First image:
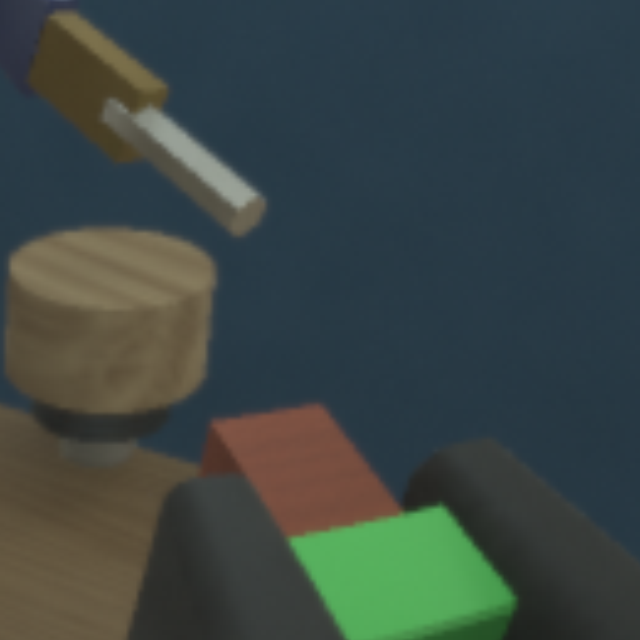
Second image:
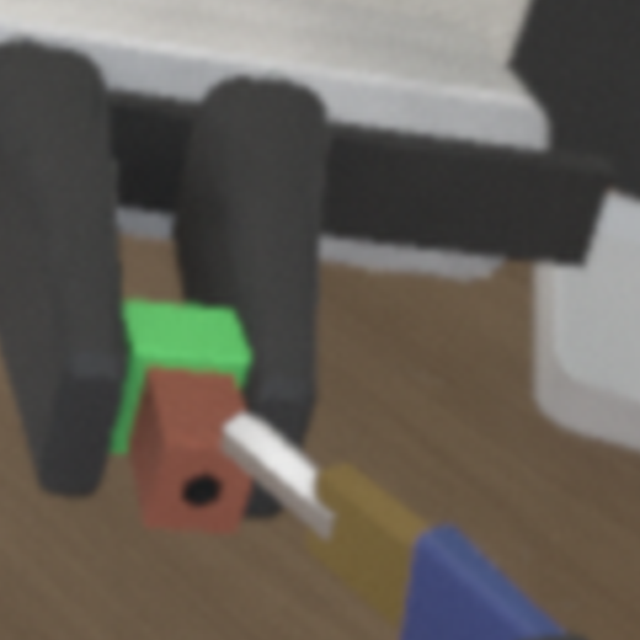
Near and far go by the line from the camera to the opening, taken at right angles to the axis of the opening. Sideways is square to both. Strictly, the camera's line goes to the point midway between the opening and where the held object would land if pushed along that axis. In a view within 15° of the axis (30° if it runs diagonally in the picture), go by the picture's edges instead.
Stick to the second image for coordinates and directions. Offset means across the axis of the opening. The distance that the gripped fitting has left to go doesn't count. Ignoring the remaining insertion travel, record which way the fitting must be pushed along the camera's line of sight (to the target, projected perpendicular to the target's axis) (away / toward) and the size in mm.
Away, 13.0 mm
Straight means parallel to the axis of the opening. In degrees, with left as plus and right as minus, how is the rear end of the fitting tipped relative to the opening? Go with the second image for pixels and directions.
-19.8°
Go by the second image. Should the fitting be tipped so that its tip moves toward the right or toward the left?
Its tip should move toward the right.
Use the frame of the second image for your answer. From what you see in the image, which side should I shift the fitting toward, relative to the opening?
The left
